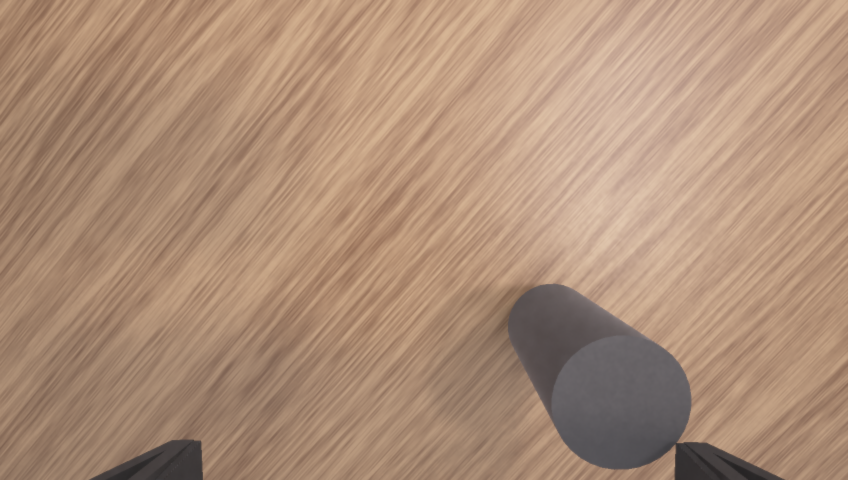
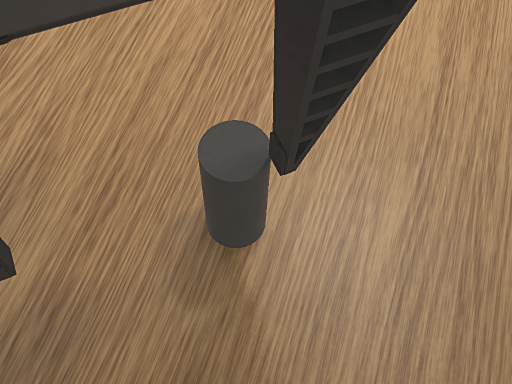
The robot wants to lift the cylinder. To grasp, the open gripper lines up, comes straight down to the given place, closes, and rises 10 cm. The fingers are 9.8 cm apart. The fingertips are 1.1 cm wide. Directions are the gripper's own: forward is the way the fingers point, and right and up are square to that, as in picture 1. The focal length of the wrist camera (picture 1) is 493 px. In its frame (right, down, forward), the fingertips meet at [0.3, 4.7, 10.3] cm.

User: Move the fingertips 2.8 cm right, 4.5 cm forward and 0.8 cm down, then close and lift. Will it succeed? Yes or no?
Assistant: No
